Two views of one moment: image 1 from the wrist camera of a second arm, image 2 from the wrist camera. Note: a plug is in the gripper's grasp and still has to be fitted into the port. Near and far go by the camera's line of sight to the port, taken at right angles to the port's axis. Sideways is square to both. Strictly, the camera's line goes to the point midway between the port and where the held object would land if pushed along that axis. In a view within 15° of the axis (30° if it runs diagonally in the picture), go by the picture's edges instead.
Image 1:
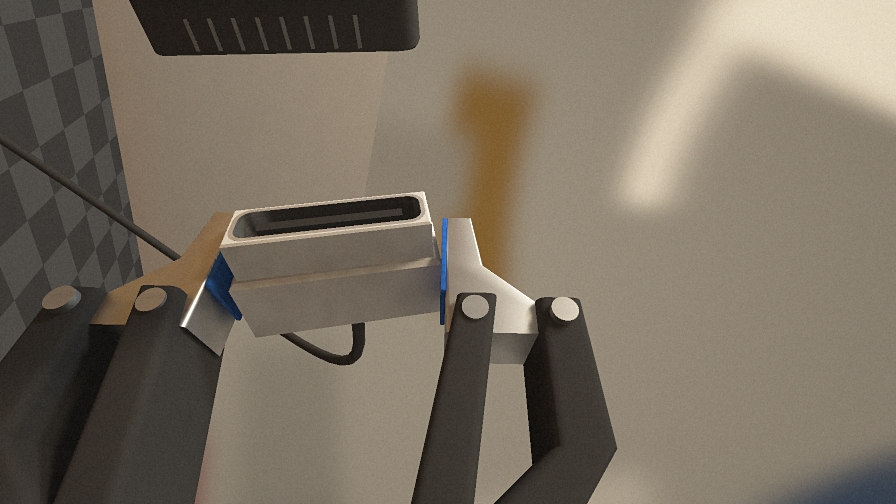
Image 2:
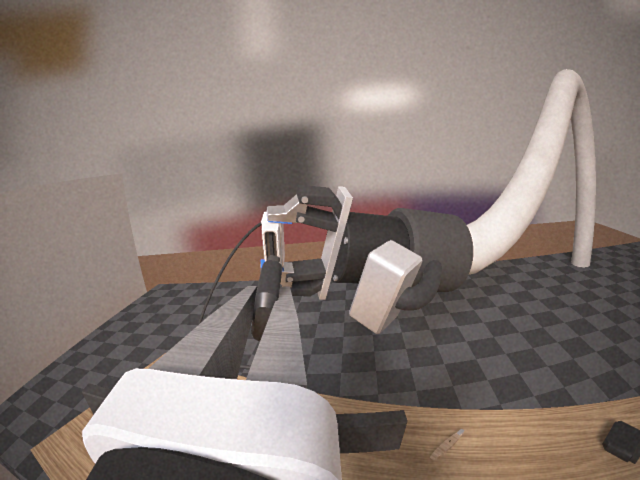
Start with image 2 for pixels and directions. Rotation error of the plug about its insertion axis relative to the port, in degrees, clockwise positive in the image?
+12

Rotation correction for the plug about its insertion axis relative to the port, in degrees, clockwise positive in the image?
-12

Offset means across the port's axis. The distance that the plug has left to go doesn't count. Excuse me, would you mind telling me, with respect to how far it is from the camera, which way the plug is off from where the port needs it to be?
Too near the camera

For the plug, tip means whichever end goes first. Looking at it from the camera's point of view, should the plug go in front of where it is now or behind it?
behind

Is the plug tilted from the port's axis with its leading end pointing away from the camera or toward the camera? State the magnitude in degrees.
toward, 1°

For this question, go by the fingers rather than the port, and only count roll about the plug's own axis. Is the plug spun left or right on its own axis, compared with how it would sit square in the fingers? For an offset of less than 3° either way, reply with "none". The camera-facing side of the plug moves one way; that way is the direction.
right

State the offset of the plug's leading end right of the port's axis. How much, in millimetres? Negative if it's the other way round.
2.8

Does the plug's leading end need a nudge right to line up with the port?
no

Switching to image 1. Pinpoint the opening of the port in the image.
(330, 215)

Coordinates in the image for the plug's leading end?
(290, 46)

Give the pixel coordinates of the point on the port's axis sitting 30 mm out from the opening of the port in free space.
(282, 40)

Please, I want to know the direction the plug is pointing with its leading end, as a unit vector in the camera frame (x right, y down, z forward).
[0.03, 0.74, 0.67]

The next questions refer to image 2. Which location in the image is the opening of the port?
(271, 252)

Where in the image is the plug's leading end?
(270, 276)

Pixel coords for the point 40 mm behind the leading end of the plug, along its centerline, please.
(263, 322)

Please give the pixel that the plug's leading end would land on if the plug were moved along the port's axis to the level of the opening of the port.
(275, 250)

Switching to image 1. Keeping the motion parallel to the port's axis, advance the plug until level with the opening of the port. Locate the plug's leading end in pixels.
(337, 225)
